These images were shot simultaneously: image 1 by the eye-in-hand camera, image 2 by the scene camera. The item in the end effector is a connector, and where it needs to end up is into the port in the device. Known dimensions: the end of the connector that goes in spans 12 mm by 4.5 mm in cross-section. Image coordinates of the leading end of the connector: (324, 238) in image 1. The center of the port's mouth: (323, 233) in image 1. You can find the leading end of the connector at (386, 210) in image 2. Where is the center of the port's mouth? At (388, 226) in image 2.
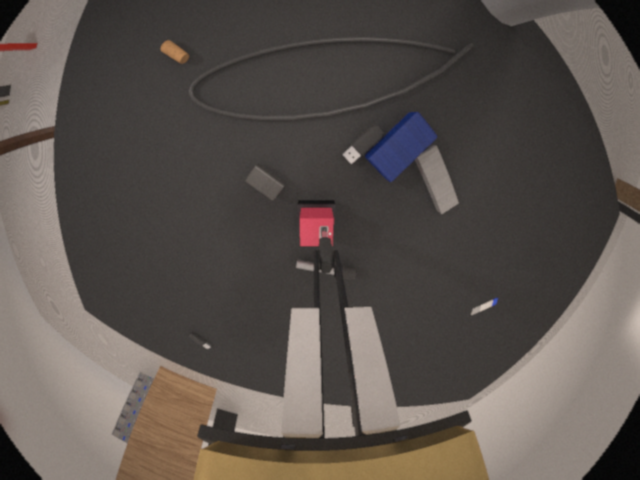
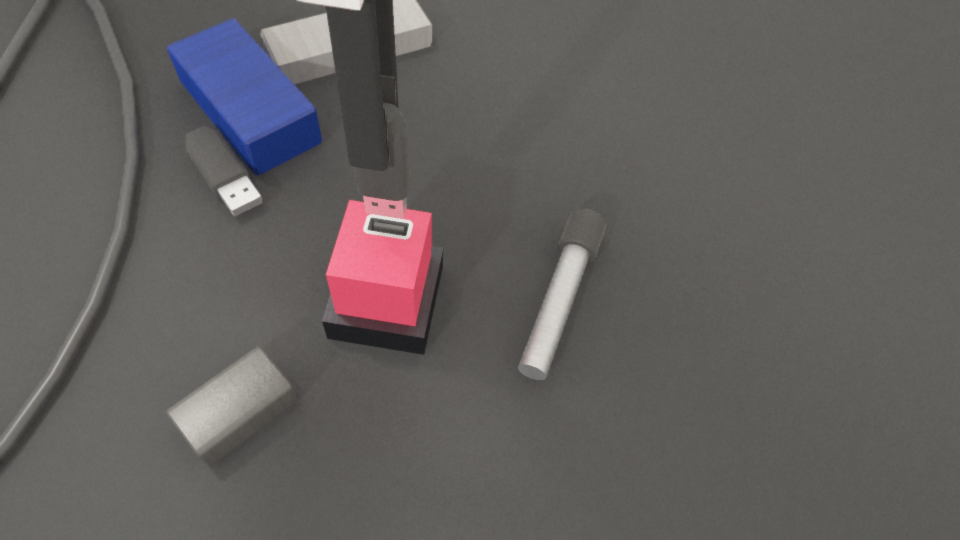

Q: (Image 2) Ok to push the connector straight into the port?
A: Yes. It's lined up and straight, so slide it straight in.
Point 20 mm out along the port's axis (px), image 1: (324, 245)
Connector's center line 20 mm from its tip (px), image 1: (325, 250)
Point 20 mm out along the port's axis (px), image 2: (384, 187)
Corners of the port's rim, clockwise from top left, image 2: (370, 217), (409, 223), (406, 236), (366, 230)
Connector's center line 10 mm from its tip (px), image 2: (384, 190)
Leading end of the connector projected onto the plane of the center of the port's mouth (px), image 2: (387, 226)
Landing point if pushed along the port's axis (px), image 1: (324, 233)
